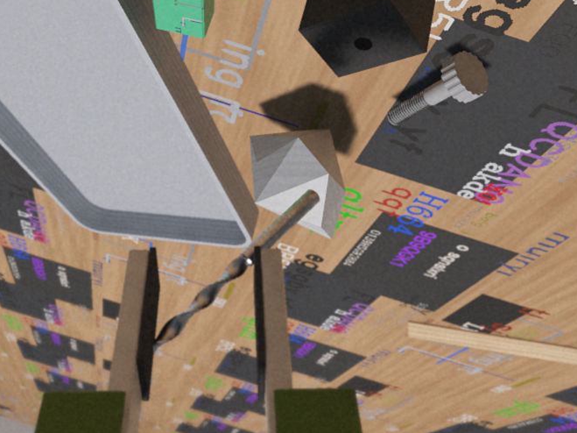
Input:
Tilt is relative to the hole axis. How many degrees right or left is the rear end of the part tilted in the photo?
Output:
30° left.

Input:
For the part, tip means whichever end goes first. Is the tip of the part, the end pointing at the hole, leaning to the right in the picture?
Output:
Yes

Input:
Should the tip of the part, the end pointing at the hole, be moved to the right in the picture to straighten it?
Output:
No

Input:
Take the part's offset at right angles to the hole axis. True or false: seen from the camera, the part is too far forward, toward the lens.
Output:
False

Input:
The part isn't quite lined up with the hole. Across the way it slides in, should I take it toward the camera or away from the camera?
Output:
toward

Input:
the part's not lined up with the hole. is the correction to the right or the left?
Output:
to the right

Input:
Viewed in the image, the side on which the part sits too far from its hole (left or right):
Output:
Left
